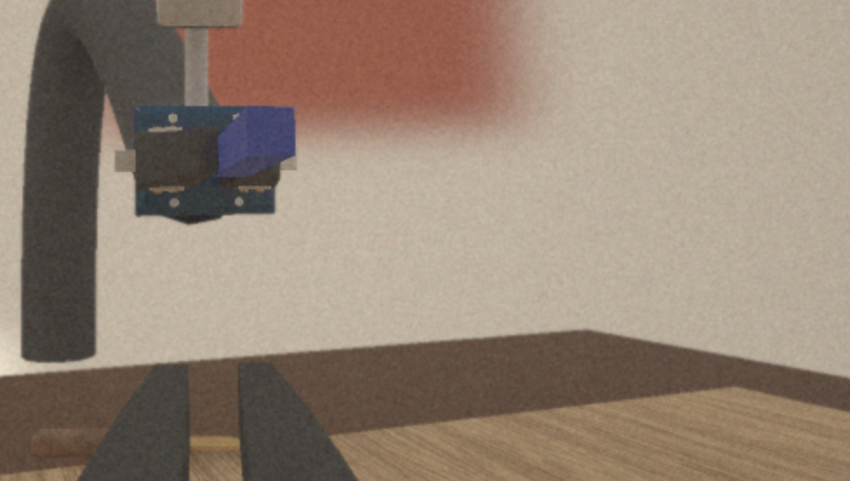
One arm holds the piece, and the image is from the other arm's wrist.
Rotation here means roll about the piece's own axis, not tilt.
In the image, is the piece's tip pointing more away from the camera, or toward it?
Toward

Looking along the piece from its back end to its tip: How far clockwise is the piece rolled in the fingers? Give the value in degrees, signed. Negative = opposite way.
0
